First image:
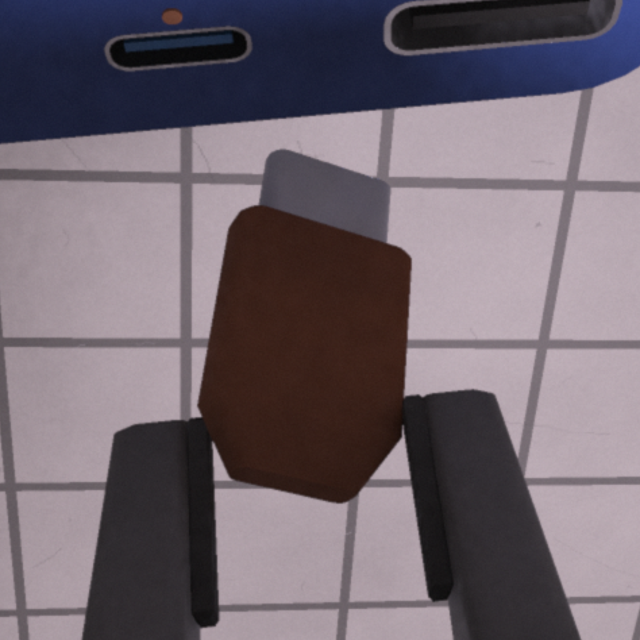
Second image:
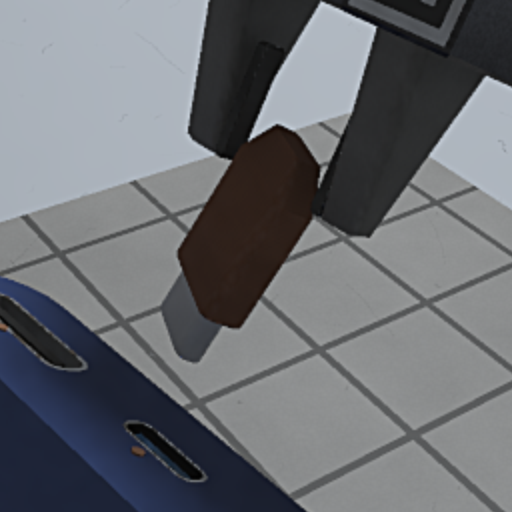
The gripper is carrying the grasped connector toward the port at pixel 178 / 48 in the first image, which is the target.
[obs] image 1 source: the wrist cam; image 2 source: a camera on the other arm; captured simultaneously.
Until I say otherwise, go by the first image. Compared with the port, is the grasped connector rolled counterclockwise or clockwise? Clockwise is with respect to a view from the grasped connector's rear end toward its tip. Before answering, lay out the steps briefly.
Across its tip, its midline runs from (268, 154) to (387, 193)
Matched to the port, that would run from (264, 170) to (394, 178)
So it's rolled about 24° clockwise
Answer: clockwise

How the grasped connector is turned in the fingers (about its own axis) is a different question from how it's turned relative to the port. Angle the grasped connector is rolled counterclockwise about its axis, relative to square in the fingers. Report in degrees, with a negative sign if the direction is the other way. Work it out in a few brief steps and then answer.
Across its tip, its midline runs from (268, 154) to (387, 193)
Square in the fingers, that would run from (264, 170) to (394, 178)
So it's rolled about 24° clockwise
Answer: -24

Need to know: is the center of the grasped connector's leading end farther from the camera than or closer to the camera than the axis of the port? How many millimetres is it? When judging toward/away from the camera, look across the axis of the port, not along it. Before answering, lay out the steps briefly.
The first image: tip at (329, 174), port at (178, 48)
The second image: tip at (178, 334), port at (164, 450)
Let g be the gap along the axis, d the offset away from the first image's camera, and s the offset to the right in the first image
s ≈ 14.8 mm
In the first image it looks 13.6 mm out along the axis: 0.74 g + 0.67 d - 0.06 s = 13.6
In the second image it looks -5.0 mm across the axis (right is positive): 0.64 d - 0.77 s = -5.0
Solving: g = 10.5 mm, d = 10.0 mm
Answer: farther, 10.0 mm
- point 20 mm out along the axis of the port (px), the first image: (182, 207)
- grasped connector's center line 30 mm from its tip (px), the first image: (298, 442)
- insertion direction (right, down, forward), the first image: [-0.10, -0.81, 0.57]
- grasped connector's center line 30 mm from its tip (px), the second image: (282, 169)
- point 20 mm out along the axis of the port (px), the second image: (219, 323)
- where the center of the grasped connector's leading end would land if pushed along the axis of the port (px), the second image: (153, 394)
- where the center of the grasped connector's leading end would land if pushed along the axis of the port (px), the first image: (319, 98)

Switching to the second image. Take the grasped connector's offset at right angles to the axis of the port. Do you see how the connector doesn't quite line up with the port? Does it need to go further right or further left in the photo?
It needs to go further right.

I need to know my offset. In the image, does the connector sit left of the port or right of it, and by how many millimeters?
Left of it, 4.7 mm

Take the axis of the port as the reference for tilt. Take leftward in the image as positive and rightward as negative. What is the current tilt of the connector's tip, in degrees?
9°

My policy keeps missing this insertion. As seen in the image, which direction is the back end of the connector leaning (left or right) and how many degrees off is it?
Right, 9 degrees
